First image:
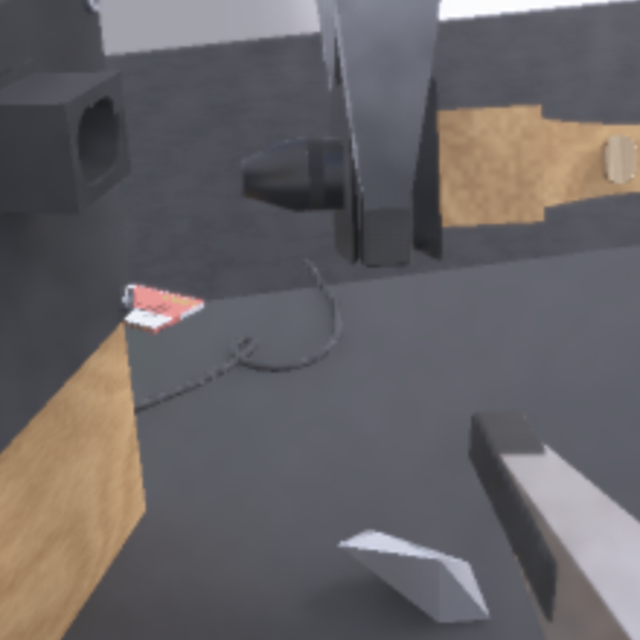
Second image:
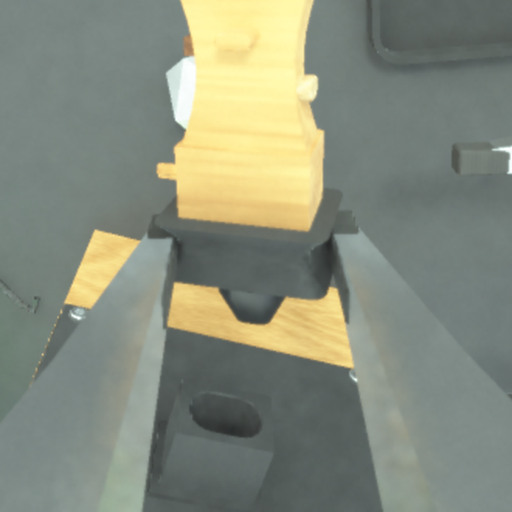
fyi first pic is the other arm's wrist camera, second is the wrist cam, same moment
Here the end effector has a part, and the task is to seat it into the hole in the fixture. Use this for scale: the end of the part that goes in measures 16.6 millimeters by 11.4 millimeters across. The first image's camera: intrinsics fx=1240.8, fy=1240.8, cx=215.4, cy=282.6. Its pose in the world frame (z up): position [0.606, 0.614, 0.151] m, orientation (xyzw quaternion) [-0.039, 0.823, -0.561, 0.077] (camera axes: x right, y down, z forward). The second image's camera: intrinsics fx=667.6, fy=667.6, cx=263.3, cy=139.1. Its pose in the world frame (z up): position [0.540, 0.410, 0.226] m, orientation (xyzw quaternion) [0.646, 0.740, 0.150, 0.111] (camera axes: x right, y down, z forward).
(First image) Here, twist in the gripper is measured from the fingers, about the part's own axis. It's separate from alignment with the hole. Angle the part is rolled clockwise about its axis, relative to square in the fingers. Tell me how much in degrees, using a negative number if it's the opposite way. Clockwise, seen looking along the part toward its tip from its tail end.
16
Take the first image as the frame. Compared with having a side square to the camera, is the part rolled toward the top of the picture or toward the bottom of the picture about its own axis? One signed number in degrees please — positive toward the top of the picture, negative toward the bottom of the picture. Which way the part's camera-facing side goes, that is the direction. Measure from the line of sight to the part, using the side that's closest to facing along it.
-1
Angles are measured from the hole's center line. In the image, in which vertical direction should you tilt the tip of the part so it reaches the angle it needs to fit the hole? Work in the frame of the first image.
Up
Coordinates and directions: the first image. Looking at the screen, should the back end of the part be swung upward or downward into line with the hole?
downward
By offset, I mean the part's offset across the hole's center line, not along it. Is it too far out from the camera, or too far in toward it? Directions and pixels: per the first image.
Too far out from the camera, 2 mm.
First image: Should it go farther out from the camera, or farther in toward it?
Farther in toward the camera, 2 mm.
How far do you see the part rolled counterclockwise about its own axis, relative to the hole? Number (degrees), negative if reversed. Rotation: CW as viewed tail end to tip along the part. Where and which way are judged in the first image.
-16
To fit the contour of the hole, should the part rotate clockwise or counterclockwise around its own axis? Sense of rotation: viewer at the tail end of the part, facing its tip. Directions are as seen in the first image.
Counterclockwise
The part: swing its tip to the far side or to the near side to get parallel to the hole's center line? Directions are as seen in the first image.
Far side
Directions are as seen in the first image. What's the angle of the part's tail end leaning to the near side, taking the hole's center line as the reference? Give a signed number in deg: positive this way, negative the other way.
-17
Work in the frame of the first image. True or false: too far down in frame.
True
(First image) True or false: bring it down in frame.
False
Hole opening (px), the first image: (100,140)
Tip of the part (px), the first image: (242,178)
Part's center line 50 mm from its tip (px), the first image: (557,161)
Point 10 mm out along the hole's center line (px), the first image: (157,140)
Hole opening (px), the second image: (226,413)
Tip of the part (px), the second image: (254,316)
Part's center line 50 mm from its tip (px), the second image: (251,112)
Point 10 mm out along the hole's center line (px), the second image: (238,381)
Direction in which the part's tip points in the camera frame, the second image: [0.01, 0.94, 0.34]
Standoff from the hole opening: 24 mm
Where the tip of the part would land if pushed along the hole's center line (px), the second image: (226,394)
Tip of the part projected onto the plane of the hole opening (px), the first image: (104,176)
